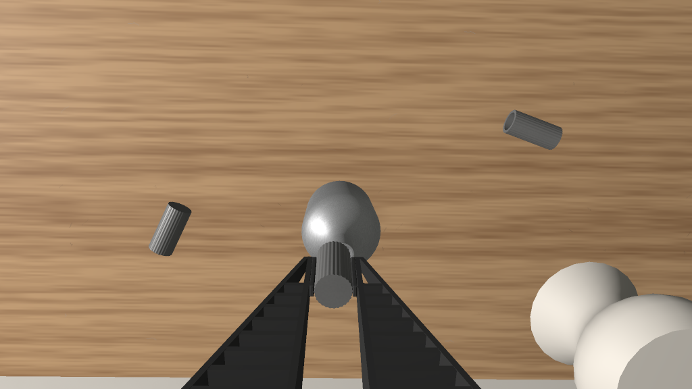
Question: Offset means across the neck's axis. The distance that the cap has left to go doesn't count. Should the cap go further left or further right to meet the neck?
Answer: right

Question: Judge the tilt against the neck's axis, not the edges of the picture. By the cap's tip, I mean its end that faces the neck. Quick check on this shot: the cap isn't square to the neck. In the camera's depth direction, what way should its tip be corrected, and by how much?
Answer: Away from the camera, 9°

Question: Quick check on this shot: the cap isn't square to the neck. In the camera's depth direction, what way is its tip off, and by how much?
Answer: Toward the camera, 9°

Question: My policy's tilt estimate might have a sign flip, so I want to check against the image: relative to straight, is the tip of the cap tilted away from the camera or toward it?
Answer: The tip is tilted toward the camera.
